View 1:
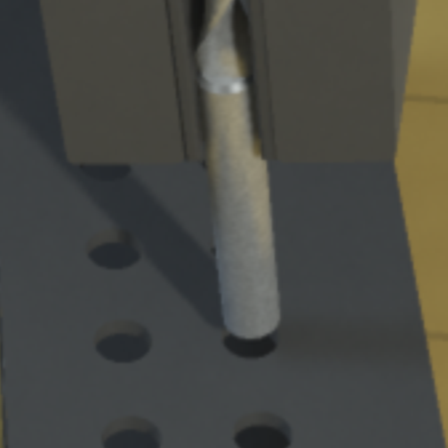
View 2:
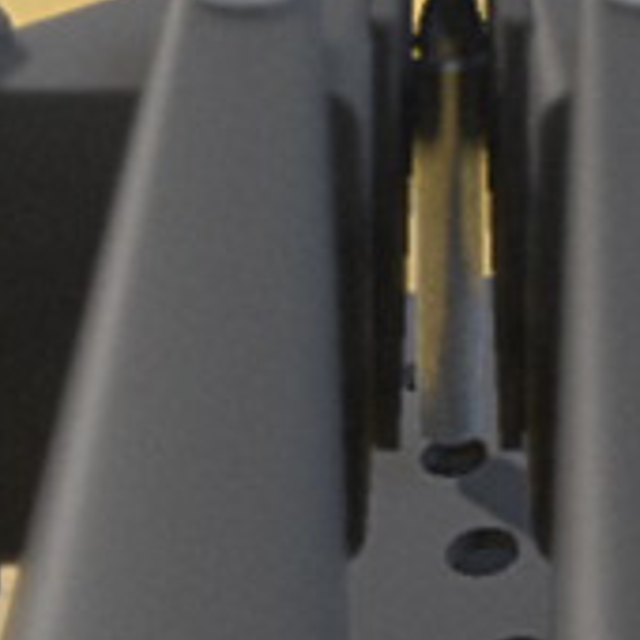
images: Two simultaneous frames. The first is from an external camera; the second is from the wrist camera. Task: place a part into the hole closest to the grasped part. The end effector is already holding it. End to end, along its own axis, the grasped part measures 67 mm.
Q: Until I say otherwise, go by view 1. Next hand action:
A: Swing the part's top 7.6 degrees right, pivoting on its leading end. Then push it straight in.

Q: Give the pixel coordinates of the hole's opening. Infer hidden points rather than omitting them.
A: [250, 336]

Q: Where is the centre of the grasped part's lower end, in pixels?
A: [252, 320]

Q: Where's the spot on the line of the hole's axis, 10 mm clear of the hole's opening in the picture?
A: [257, 258]

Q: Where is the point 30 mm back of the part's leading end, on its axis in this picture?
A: [226, 67]

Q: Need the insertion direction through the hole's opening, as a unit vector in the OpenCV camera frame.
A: [-0.02, 0.59, 0.80]

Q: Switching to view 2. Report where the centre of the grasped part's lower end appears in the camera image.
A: [449, 430]

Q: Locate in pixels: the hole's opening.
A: [454, 455]

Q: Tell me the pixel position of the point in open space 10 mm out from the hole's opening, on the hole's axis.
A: [436, 338]

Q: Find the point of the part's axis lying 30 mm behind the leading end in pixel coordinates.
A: [449, 51]

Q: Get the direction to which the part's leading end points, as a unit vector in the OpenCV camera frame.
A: [0.00, 0.96, 0.26]

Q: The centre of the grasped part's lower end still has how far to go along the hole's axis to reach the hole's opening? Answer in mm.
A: 2.2 mm

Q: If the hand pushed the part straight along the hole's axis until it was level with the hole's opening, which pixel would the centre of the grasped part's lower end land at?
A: [453, 455]

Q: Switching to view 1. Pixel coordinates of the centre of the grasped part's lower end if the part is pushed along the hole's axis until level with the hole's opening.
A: [250, 337]

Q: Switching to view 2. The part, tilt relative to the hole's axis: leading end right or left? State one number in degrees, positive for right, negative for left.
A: -7.7

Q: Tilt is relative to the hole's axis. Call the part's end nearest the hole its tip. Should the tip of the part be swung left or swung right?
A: It should be swung right.
